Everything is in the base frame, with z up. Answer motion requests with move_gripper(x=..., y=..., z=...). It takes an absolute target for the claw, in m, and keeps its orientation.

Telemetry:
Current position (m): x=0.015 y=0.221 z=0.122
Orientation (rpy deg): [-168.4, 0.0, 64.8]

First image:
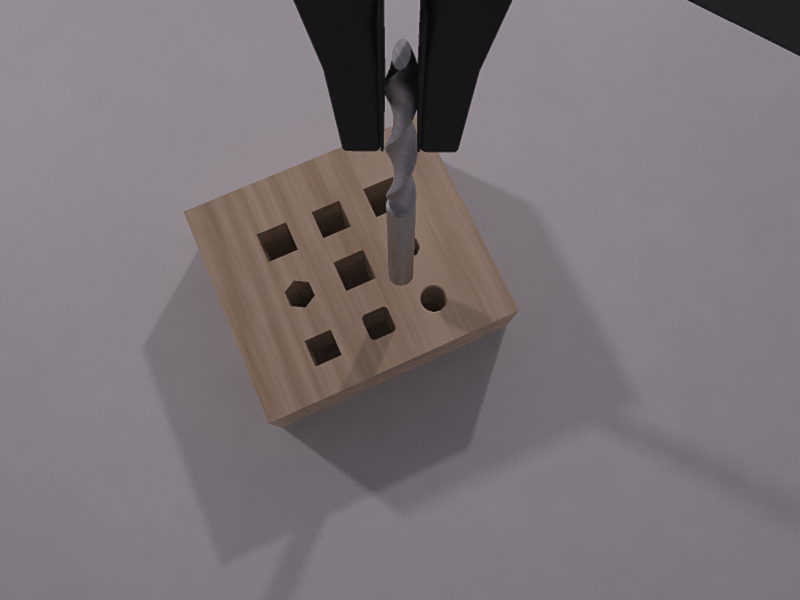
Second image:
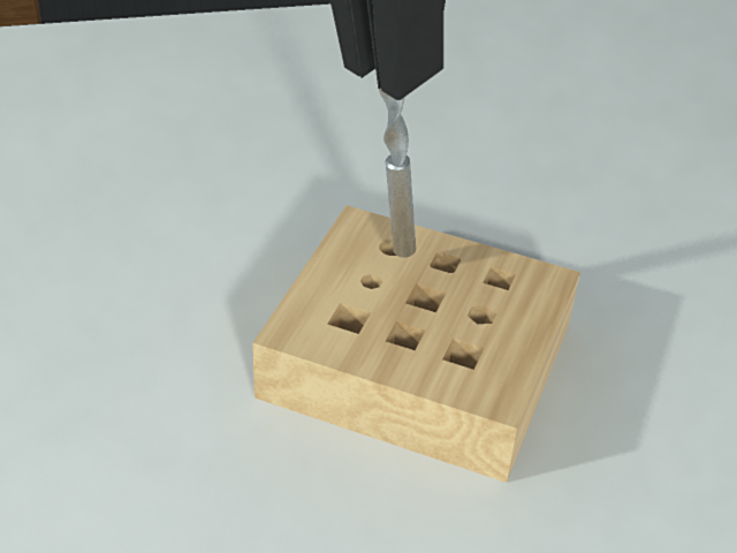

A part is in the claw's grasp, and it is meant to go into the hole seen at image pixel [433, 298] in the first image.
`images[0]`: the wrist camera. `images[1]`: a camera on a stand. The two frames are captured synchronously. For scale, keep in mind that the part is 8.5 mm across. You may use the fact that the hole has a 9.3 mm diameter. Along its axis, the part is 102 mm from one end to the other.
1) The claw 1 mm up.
move_gripper(x=0.015, y=0.221, z=0.123)
